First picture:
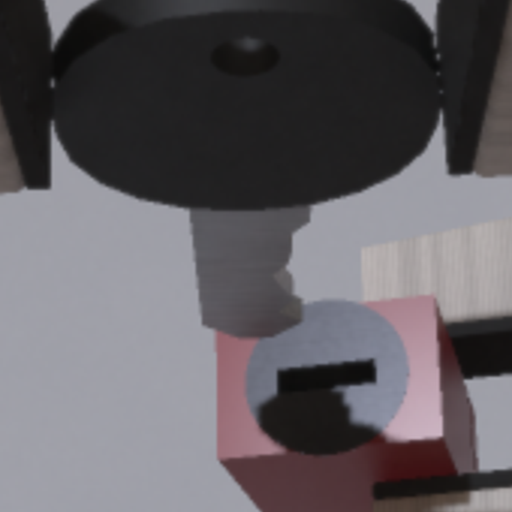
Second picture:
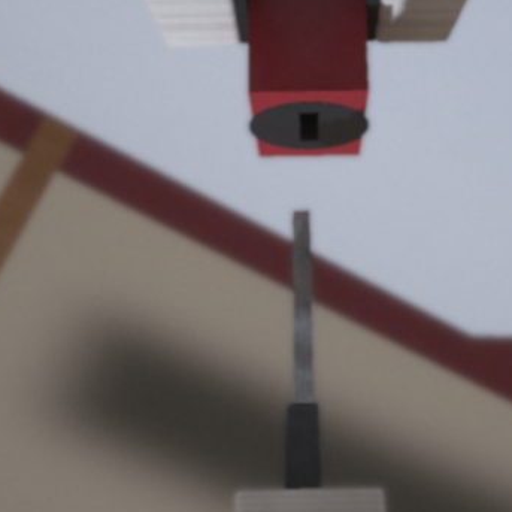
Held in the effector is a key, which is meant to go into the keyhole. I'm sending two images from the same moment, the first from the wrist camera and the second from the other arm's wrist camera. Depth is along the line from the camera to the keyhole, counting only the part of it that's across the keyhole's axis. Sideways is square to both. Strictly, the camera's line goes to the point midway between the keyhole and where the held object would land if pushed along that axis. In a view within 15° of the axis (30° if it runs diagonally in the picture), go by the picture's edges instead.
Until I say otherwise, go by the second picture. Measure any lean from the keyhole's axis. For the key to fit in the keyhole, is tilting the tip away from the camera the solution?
No
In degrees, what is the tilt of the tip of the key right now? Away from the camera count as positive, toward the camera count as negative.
+12.8°
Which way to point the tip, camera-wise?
Toward the camera.
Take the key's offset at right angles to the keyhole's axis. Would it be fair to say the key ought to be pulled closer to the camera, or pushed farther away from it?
pulled
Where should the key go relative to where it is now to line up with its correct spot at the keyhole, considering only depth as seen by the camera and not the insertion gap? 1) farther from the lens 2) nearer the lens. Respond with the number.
2
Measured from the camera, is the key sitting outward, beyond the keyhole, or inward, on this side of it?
Outward
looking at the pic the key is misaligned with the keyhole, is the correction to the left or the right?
to the right
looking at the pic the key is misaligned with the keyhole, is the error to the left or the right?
to the left
